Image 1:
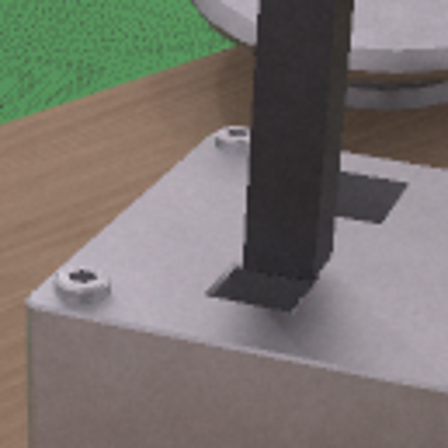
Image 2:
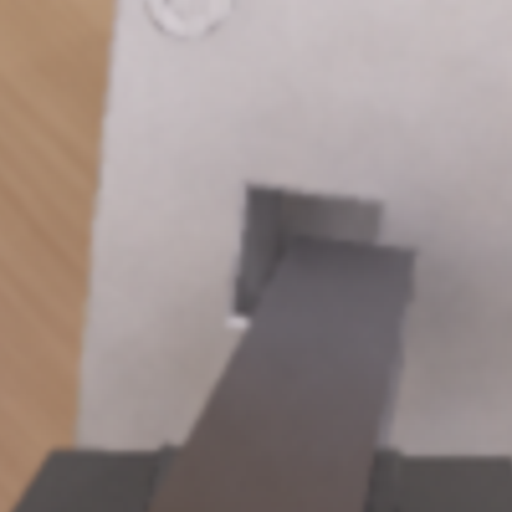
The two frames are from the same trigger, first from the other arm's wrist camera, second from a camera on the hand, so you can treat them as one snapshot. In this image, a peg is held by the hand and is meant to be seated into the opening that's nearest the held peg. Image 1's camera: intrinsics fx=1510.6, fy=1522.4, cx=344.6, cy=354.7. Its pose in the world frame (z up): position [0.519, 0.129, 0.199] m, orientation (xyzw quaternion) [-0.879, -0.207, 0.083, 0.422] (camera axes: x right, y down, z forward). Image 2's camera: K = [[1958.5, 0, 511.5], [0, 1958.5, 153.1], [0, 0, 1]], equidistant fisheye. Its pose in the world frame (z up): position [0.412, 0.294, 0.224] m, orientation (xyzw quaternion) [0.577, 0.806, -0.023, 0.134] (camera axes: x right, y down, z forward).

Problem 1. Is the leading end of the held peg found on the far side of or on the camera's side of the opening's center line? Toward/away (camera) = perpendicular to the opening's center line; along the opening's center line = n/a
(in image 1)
Far side
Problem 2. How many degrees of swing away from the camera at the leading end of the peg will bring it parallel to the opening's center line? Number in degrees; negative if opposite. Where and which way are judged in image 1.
+2.2
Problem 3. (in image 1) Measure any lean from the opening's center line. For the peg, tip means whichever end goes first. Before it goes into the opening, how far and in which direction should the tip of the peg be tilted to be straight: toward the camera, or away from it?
2.2° away from the camera
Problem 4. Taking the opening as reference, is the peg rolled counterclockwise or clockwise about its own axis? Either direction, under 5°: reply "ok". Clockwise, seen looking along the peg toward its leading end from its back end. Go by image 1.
ok
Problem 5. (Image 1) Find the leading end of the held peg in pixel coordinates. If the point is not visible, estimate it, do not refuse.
[287, 263]
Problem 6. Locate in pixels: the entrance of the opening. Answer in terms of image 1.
[262, 286]
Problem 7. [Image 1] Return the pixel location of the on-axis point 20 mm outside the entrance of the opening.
[273, 122]
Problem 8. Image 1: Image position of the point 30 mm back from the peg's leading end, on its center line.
[306, 11]
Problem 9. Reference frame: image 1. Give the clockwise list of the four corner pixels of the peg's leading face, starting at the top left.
[263, 245], [332, 257], [313, 282], [242, 270]
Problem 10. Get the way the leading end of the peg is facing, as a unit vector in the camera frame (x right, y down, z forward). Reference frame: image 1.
[-0.09, 0.90, 0.42]
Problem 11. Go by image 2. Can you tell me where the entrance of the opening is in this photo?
[305, 262]
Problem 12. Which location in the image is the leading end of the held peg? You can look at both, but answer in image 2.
[350, 300]
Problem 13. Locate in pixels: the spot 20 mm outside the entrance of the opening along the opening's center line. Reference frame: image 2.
[262, 328]
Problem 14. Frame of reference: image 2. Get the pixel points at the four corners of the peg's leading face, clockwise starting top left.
[296, 234], [417, 249], [403, 366], [284, 351]
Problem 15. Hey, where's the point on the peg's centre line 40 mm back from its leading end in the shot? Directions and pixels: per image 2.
[293, 470]
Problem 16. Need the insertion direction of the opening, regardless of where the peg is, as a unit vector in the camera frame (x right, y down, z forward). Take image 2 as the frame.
[0.03, -0.15, 0.99]
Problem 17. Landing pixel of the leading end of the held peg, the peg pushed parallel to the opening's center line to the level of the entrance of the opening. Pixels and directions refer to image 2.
[352, 295]
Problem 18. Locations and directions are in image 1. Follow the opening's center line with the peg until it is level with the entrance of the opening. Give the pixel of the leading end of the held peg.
[286, 277]
